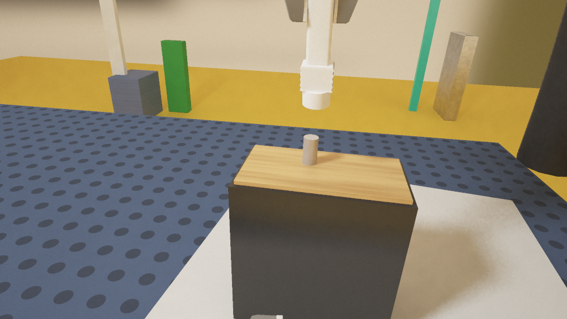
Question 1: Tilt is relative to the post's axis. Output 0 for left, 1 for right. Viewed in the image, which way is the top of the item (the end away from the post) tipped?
0
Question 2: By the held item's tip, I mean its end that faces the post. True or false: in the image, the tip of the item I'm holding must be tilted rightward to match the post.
False
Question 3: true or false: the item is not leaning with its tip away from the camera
false
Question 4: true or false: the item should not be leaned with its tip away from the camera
true
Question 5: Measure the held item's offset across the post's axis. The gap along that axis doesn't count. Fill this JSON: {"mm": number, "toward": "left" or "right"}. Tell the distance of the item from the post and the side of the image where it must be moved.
{"mm": 1, "toward": "left"}
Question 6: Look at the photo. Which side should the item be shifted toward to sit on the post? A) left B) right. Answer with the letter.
A
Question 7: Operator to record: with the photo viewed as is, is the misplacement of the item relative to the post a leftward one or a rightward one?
Rightward
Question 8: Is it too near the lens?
Yes
